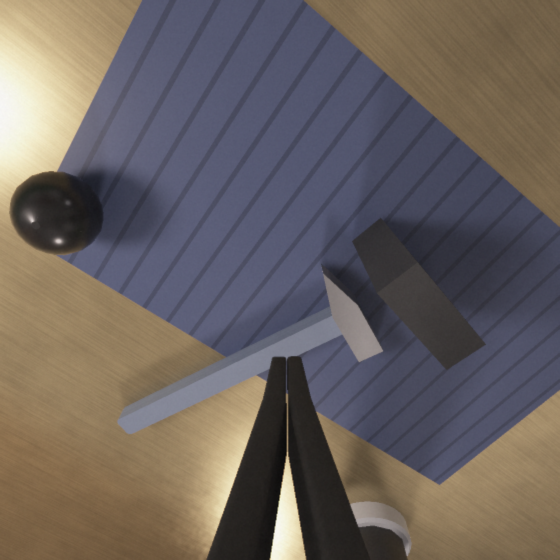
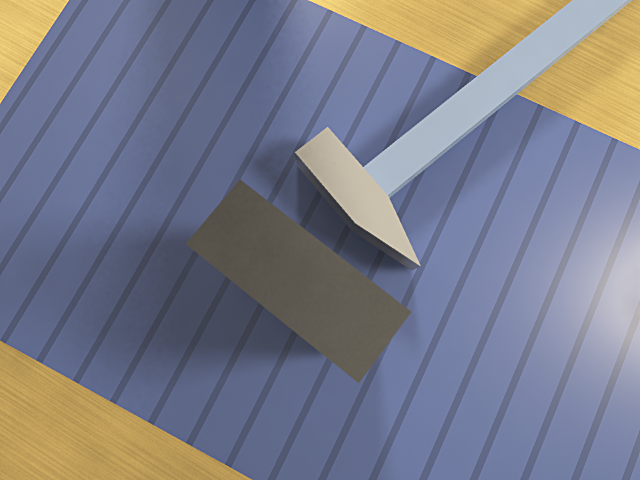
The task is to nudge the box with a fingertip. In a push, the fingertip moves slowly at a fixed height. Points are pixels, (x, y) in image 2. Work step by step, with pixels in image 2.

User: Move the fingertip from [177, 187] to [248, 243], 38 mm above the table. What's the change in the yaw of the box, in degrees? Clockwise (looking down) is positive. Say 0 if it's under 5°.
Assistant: Center of mass: [303, 285]
The line of the push goes through the center of mass.
That leaves almost no lever to turn it.
Answer: 0
